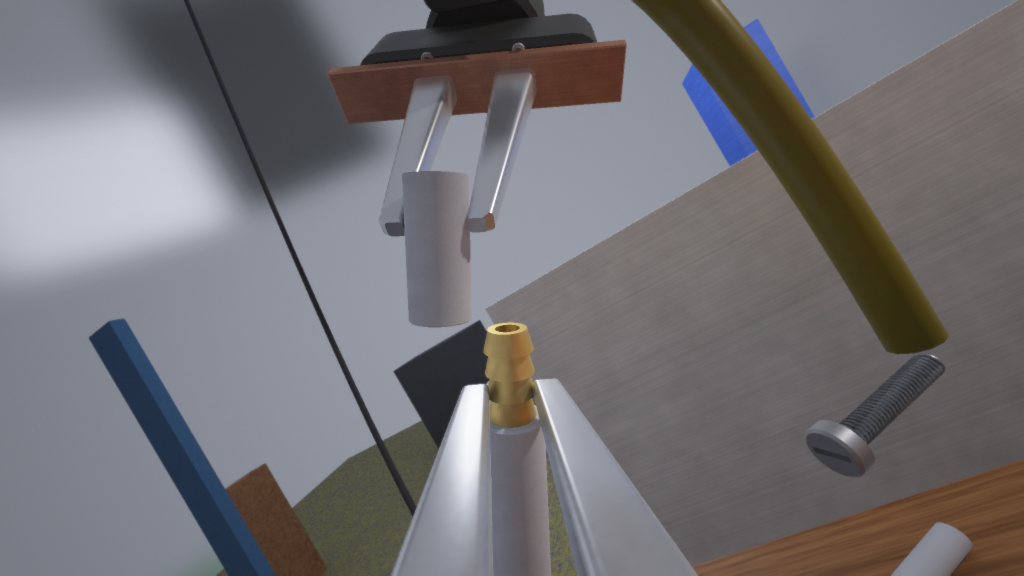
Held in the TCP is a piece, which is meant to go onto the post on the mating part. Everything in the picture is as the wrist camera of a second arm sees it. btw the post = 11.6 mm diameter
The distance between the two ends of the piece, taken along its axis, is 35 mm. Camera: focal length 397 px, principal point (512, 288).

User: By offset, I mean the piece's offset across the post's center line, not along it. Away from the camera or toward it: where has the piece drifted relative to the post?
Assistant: Away from it

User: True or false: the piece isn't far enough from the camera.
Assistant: False

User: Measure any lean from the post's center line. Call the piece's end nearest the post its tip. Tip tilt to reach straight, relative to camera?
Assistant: 2° away from the camera.

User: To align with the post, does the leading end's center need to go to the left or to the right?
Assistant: Right

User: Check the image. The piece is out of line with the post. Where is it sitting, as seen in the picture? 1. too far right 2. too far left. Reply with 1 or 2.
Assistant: 2
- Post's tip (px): (507, 328)
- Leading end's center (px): (440, 319)
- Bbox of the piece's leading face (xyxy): [408, 312, 471, 327]
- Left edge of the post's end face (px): (487, 330)
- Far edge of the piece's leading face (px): (442, 312)
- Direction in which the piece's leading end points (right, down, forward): [0.00, 0.99, 0.16]
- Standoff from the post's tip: 1 mm
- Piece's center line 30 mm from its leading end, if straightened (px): (429, 195)
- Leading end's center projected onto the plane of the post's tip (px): (440, 322)
